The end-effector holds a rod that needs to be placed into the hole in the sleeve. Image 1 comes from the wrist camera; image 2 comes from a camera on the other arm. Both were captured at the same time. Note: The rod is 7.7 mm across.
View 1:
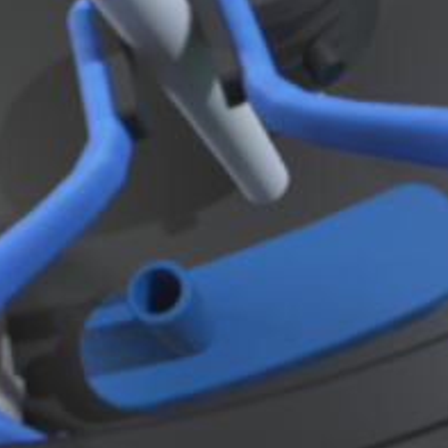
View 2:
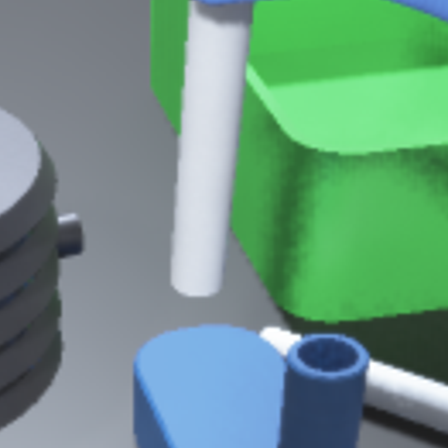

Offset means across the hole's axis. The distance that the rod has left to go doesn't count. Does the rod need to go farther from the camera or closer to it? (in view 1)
Closer to the camera, by 9 mm.

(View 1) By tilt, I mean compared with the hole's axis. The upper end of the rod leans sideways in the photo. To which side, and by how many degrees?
Left, 8°

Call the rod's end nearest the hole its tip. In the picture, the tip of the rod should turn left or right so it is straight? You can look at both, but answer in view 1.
left

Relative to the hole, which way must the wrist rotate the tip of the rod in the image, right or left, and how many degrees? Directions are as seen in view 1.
Left, 8 degrees

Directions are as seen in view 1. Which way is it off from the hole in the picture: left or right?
Right
